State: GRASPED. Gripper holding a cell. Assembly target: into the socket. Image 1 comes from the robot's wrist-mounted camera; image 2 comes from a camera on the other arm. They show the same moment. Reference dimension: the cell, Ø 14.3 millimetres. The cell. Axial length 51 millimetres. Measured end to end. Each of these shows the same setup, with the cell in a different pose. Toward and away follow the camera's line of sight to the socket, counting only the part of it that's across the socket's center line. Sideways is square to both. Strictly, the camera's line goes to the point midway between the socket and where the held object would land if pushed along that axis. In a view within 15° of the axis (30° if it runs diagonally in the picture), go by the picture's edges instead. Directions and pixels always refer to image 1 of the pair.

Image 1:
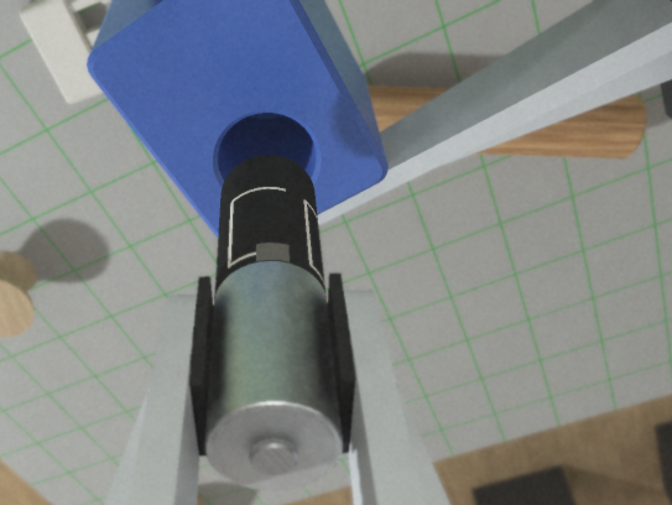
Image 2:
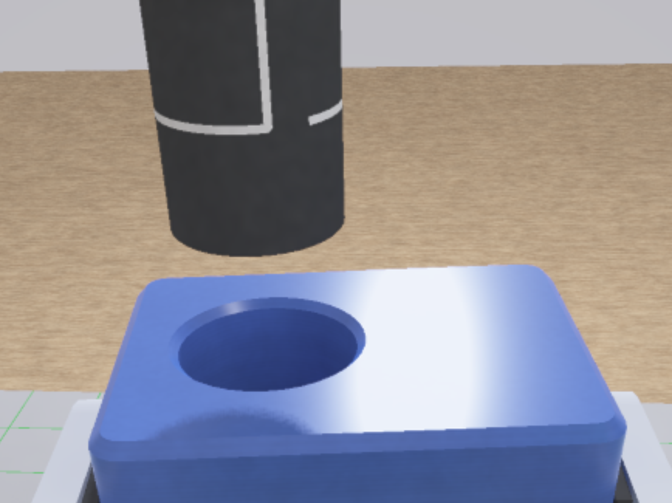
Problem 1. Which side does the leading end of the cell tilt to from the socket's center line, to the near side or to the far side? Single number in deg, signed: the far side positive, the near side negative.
0
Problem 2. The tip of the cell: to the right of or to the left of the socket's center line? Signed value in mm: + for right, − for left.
0.0
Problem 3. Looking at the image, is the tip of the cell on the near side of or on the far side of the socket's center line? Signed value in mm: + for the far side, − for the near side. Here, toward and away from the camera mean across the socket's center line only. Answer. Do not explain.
0.0
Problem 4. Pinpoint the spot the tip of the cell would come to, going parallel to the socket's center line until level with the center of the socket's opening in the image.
x=267, y=162
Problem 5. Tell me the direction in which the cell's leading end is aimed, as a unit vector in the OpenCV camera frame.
[0.00, -0.70, 0.71]

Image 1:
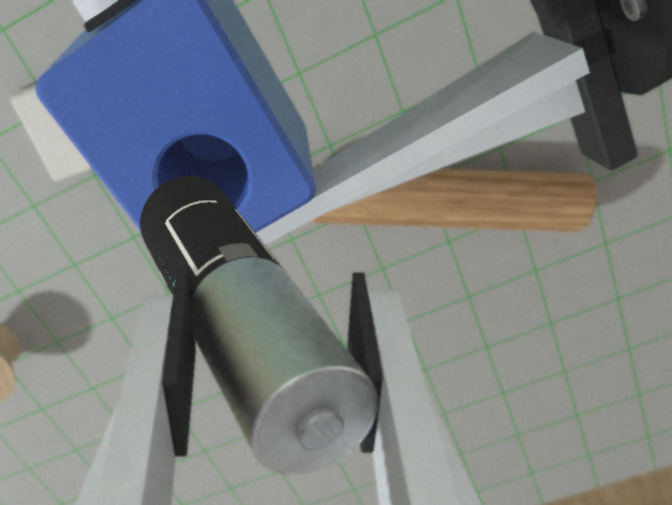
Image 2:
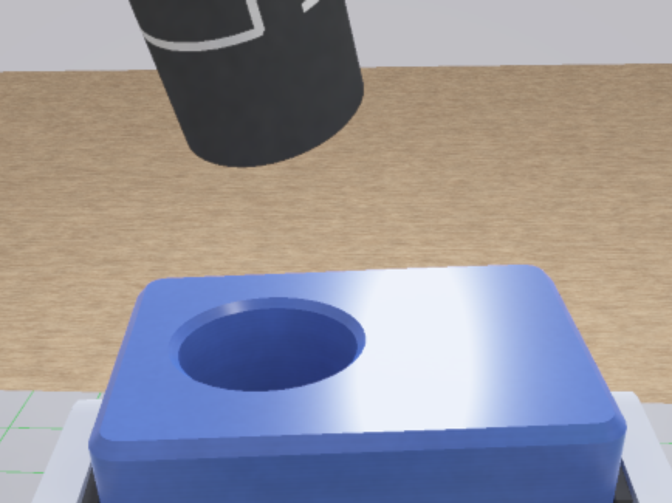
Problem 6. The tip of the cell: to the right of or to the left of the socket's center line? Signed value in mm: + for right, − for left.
-1.7
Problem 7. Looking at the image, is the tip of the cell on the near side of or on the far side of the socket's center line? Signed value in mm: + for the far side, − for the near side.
-1.1
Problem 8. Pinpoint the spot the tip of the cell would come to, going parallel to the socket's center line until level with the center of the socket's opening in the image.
x=194, y=173
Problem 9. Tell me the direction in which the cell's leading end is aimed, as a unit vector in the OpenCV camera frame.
[-0.34, -0.58, 0.74]

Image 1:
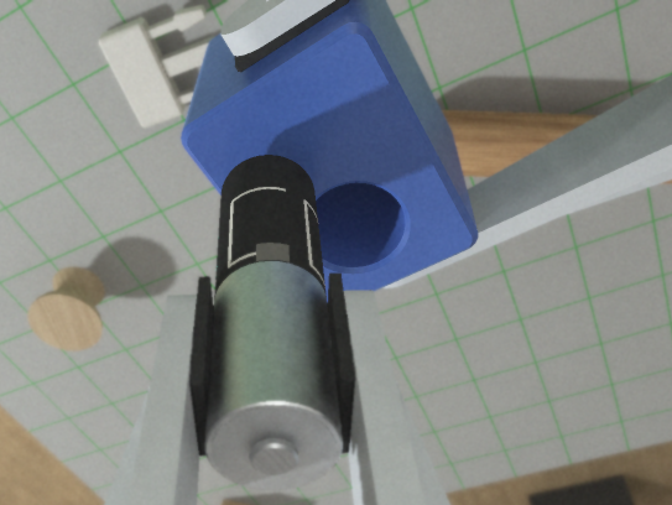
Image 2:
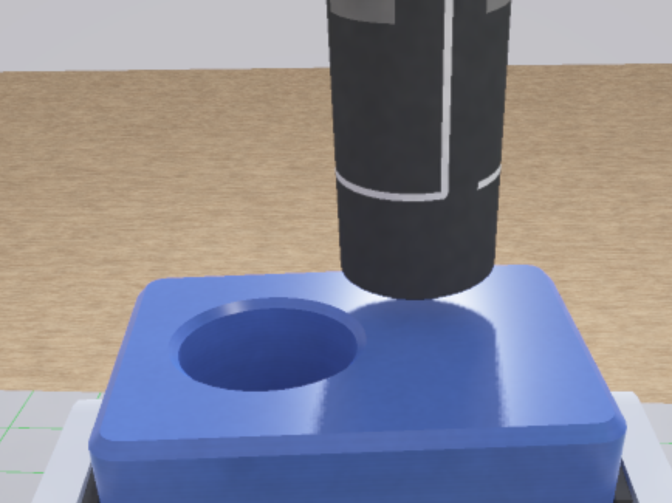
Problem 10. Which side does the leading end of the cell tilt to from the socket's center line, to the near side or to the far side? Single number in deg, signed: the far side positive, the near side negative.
1
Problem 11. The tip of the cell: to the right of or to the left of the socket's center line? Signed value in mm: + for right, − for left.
-13.7
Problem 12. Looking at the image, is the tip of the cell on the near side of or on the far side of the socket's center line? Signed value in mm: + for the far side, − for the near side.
-8.0
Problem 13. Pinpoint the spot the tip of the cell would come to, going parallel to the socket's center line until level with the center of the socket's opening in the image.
x=269, y=185
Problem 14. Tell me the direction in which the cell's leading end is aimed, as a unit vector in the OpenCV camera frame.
[0.00, -0.70, 0.71]

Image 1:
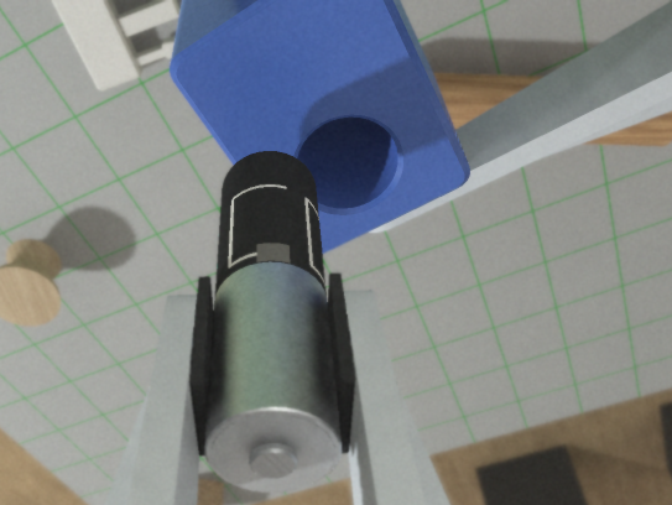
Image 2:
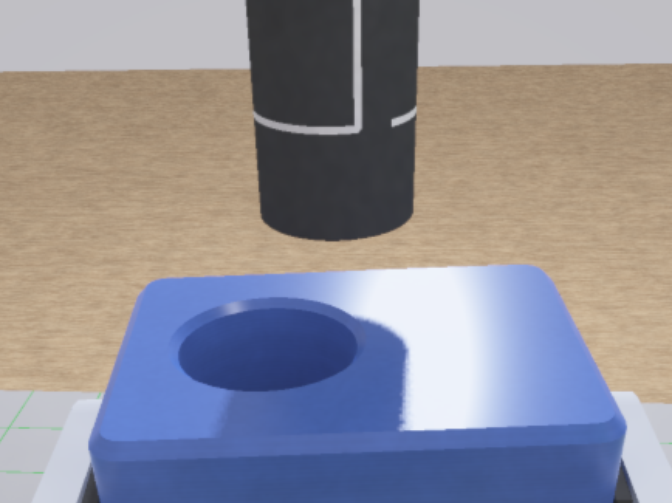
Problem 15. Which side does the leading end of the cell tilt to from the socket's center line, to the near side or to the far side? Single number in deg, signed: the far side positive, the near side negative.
0
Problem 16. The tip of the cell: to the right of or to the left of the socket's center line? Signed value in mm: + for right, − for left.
-12.4
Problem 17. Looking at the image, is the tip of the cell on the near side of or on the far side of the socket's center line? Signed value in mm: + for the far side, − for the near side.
-1.8
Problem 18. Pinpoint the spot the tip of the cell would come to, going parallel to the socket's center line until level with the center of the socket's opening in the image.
x=268, y=167
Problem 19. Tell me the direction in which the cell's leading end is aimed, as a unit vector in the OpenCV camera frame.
[0.00, -0.72, 0.69]

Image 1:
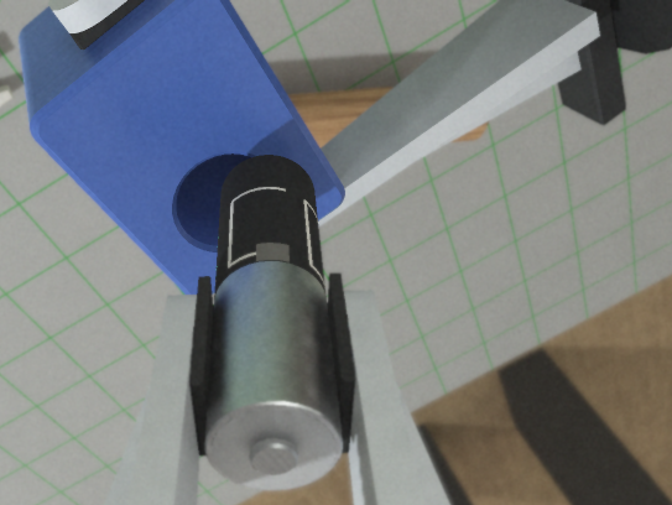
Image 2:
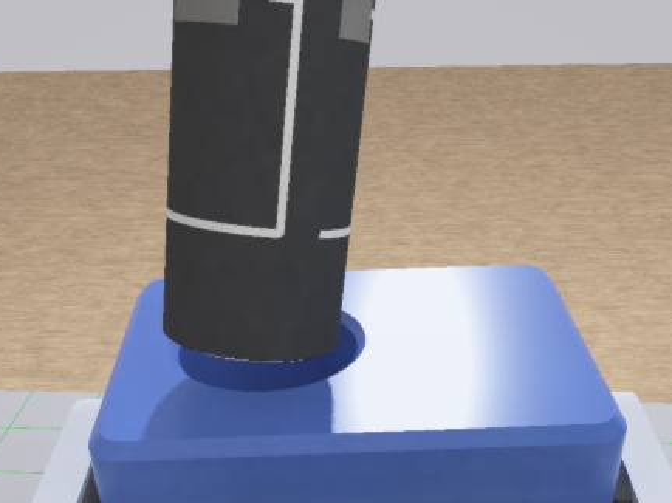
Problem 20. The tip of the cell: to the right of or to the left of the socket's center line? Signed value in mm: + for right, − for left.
6.0
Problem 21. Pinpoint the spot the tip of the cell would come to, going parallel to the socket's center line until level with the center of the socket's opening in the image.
x=262, y=186
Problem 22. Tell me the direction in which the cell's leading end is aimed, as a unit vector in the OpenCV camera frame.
[0.00, -0.70, 0.71]
